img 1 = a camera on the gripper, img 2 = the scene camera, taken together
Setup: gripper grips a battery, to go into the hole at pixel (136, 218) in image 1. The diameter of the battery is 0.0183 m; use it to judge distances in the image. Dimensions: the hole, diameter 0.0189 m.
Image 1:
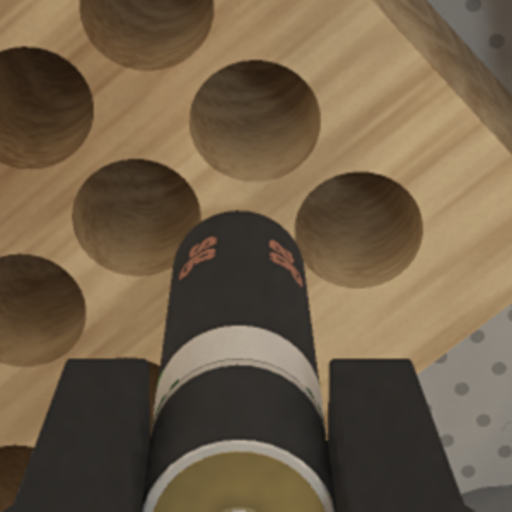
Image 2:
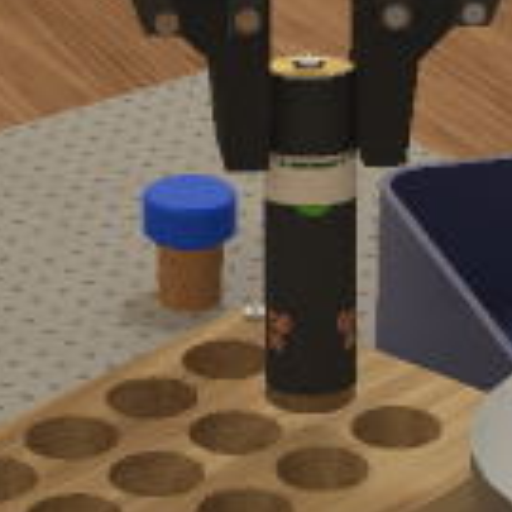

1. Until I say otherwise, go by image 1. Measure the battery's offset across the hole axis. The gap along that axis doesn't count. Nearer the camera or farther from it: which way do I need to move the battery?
Nearer the camera.
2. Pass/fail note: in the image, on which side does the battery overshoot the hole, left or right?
Right
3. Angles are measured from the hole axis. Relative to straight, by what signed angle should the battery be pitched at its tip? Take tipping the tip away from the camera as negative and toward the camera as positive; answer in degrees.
+9°
